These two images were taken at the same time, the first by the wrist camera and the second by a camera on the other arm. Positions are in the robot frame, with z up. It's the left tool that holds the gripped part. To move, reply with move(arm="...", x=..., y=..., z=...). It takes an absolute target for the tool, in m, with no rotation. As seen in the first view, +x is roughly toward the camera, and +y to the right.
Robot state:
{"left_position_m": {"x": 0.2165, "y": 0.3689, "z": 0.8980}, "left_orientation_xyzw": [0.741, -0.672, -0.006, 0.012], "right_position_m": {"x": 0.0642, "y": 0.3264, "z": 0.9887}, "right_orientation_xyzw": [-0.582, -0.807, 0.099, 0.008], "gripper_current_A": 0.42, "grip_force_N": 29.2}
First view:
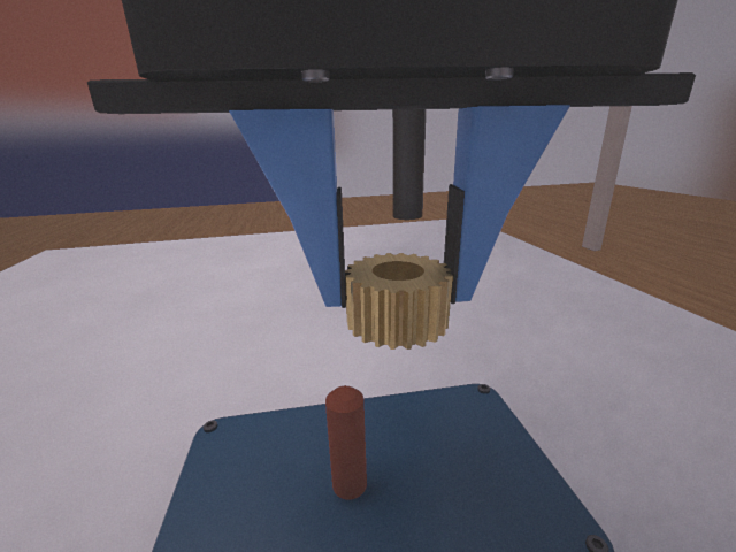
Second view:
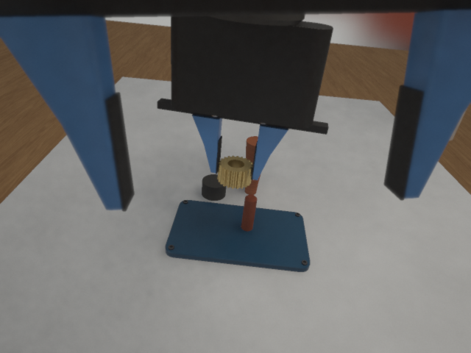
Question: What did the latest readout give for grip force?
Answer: 29.2 N
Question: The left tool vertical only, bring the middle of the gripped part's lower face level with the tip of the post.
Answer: move(arm="left", x=0.2165, y=0.3689, z=0.8801)
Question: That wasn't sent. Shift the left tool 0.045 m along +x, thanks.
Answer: move(arm="left", x=0.2615, y=0.3689, z=0.8980)
